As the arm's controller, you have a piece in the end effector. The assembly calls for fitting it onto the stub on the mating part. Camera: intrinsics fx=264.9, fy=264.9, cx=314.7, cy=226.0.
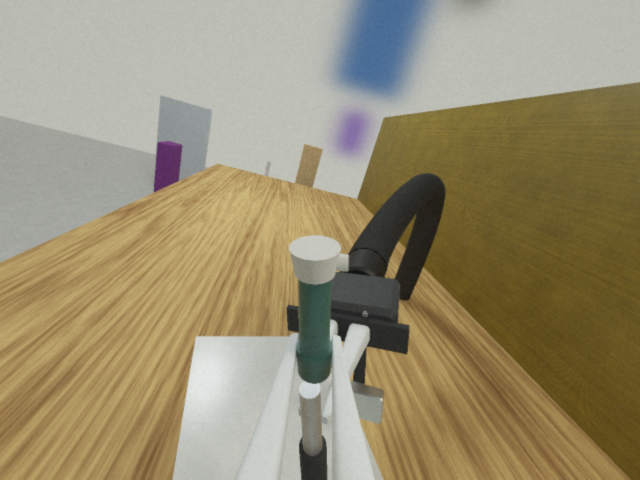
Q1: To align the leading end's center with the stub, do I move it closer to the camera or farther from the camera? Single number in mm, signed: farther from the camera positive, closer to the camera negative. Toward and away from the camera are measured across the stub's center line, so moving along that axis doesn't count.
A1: 1

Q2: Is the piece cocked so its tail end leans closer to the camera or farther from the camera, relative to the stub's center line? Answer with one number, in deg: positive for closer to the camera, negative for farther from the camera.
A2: 6

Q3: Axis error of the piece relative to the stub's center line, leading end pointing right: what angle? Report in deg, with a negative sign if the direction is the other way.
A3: -2

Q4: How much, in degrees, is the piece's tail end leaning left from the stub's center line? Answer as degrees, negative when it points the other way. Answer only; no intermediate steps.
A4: -2
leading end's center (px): (314, 368)
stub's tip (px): (309, 388)
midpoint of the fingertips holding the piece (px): (315, 338)
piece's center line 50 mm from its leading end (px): (314, 288)
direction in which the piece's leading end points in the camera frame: [-0.01, 0.91, 0.41]
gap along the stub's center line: 14 mm
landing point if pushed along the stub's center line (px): (315, 389)
